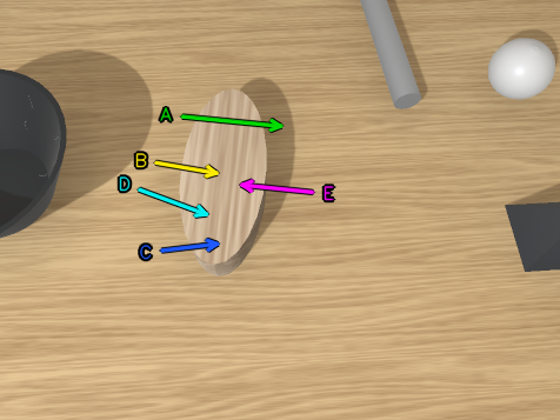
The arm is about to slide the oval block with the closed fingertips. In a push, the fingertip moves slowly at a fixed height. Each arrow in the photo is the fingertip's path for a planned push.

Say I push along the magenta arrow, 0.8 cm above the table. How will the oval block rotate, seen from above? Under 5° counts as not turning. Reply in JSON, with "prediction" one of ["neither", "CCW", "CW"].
{"prediction": "neither"}
